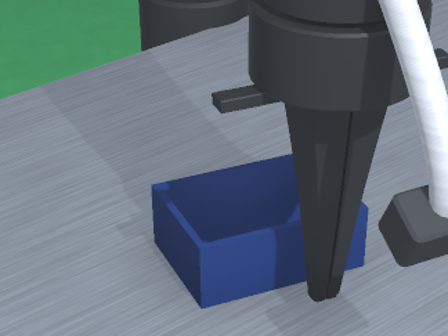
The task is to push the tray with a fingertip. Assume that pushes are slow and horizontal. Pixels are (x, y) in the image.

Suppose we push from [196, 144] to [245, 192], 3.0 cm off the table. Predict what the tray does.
It slides along with almost no turn.
